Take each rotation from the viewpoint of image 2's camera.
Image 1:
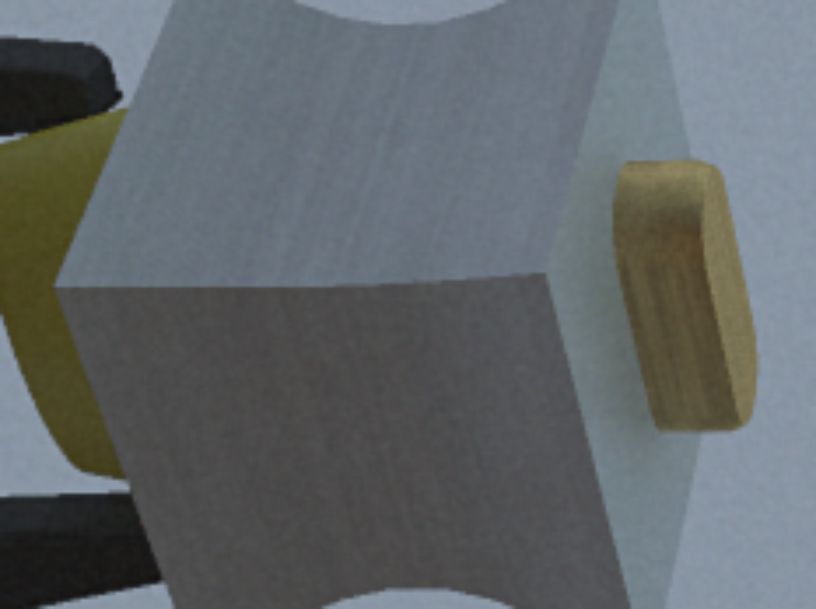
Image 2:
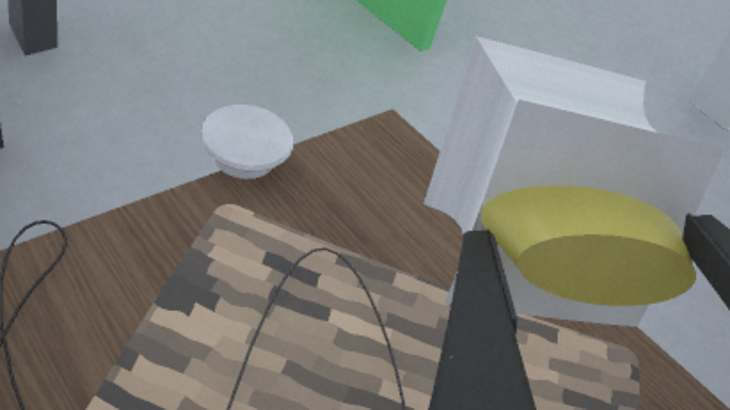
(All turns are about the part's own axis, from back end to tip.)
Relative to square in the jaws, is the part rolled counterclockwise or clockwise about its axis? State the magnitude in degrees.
Clockwise, 17°
